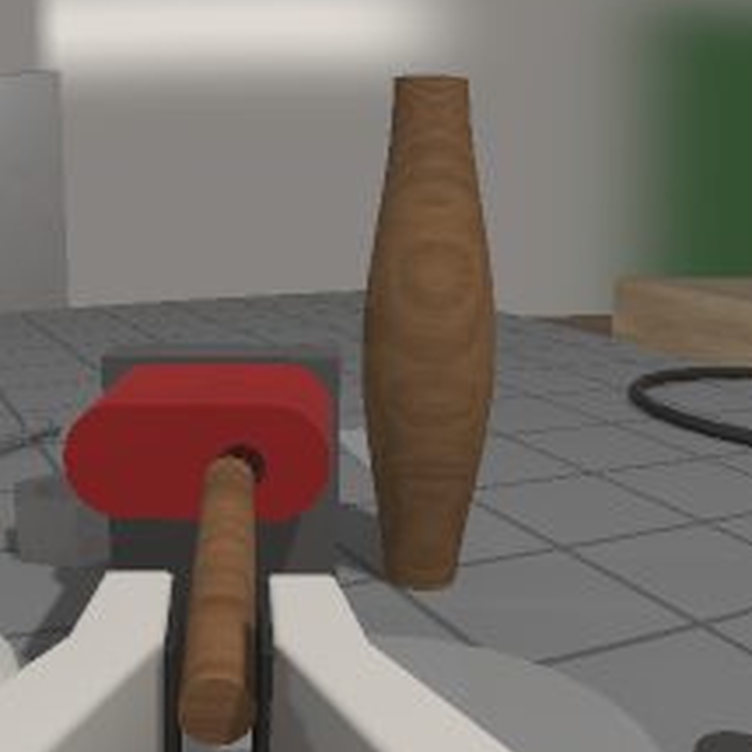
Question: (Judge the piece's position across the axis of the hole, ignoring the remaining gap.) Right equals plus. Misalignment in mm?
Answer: -1.2 mm
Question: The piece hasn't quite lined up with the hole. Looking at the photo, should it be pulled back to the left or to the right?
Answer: It should be pulled back to the right.
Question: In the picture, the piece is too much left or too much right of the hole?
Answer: Too much left
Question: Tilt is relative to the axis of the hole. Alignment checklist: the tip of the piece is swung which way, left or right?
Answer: left
